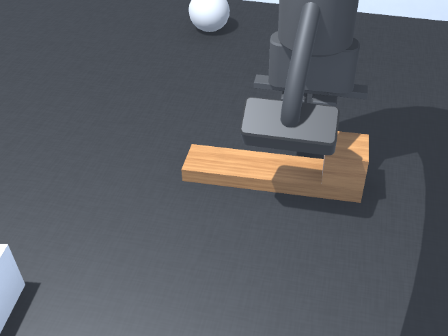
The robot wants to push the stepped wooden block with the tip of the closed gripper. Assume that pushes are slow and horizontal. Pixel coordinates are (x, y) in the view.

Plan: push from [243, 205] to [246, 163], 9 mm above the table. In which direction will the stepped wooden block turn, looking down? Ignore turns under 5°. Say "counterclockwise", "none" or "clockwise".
clockwise
